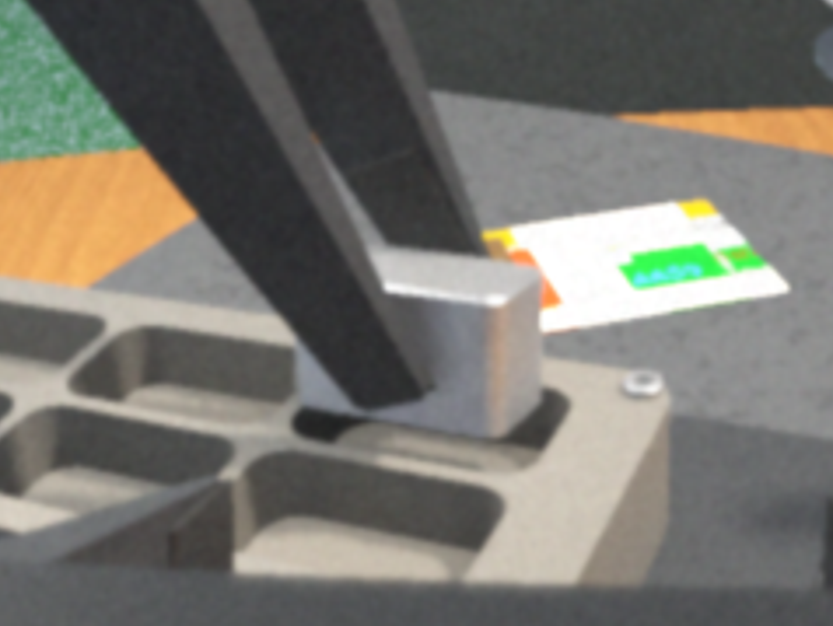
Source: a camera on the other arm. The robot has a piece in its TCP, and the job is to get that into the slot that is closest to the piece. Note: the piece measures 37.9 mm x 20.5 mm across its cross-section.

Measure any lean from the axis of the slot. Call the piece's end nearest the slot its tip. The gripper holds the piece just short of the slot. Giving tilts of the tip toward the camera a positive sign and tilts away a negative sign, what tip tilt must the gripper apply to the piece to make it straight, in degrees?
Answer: -10°
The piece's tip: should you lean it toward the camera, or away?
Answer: away
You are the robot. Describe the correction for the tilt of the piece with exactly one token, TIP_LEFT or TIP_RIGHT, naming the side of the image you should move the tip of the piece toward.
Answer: TIP_RIGHT
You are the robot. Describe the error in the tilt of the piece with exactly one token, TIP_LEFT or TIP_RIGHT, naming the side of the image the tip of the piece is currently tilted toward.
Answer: TIP_LEFT
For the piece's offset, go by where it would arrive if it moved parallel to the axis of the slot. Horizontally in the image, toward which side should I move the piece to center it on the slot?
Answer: The right.
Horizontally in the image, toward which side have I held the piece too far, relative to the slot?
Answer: The left.
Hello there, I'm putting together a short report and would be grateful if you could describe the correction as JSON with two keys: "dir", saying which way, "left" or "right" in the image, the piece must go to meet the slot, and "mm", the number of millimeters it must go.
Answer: {"dir": "right", "mm": 2}
